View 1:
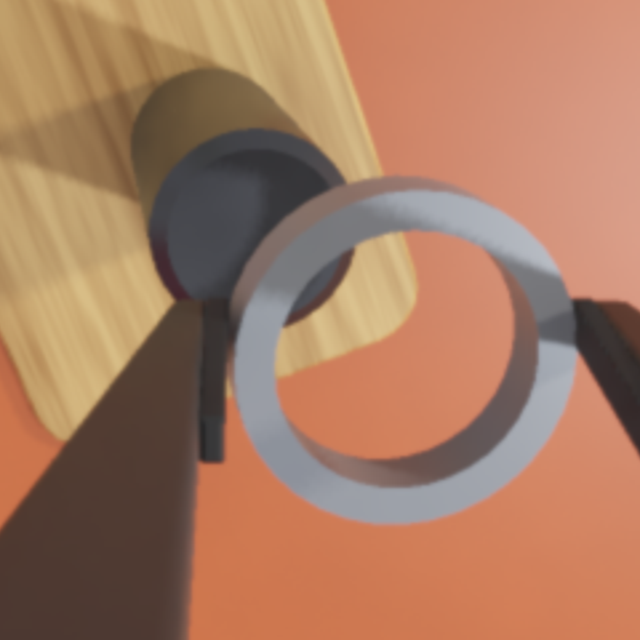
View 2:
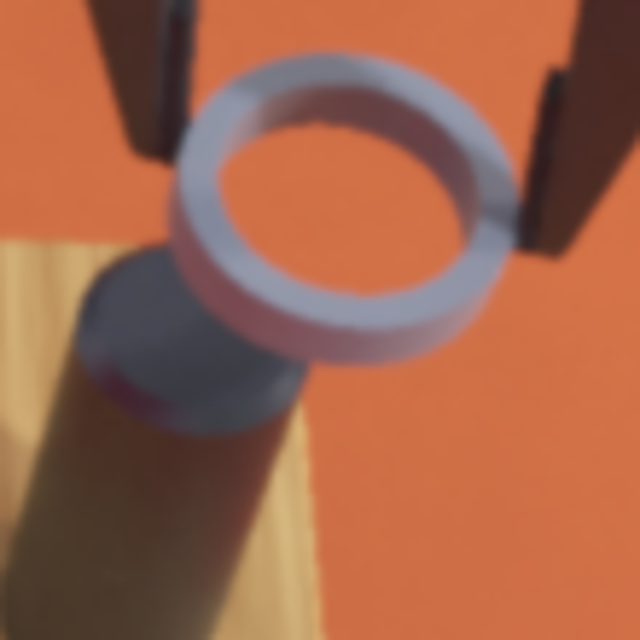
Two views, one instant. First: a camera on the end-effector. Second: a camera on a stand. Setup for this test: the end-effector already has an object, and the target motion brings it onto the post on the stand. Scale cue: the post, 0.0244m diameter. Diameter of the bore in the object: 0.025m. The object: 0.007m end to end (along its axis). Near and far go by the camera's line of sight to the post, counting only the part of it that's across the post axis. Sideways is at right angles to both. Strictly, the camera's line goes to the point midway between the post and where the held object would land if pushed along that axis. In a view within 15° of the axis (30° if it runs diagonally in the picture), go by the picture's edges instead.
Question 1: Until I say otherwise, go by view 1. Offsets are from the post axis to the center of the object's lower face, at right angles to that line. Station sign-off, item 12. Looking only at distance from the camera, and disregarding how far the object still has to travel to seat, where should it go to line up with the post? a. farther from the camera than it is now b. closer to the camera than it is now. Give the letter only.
b
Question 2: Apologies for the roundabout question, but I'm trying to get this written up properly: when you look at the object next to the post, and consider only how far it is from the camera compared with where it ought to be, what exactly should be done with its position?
Move it closer to the camera
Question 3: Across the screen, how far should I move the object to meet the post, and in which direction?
6.3 mm to the left
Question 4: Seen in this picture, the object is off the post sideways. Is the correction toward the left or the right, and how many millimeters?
Toward the left, 6.3 mm
